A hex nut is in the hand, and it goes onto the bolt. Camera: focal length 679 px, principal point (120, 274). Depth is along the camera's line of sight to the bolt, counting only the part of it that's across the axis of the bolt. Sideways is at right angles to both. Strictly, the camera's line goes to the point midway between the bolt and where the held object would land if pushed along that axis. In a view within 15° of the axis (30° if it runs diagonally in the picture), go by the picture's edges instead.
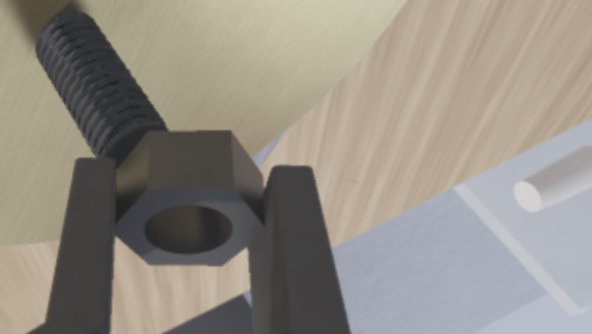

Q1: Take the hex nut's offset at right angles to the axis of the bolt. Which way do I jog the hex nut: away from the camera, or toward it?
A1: toward

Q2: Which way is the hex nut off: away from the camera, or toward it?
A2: away

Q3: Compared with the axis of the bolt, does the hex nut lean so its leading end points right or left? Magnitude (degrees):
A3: Right, 25 degrees

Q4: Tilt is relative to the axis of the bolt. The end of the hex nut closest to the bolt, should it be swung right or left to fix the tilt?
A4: It should be swung left.

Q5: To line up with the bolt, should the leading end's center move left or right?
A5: Left
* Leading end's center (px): (187, 173)
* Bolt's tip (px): (138, 153)
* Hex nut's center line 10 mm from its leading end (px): (188, 229)
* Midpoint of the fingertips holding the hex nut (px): (186, 205)
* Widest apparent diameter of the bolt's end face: 77 px
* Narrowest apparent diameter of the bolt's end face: 45 px
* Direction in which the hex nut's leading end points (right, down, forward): [0.03, -0.87, 0.50]
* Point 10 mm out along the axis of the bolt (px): (168, 201)
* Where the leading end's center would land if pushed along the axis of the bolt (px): (167, 143)
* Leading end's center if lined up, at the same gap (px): (157, 184)
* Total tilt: 27 degrees
